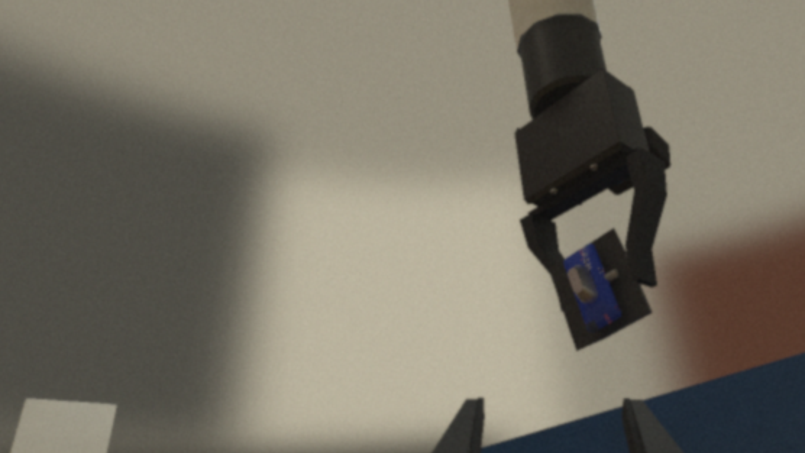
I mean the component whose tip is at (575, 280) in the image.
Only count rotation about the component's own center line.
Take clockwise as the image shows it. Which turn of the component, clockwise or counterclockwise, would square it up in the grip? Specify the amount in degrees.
10 degrees clockwise
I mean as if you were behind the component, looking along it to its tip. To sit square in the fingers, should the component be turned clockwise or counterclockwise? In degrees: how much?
10 degrees counterclockwise
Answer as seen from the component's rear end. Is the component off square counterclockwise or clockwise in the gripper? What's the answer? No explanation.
clockwise
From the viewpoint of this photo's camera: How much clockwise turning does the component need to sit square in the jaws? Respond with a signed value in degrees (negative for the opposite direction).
10
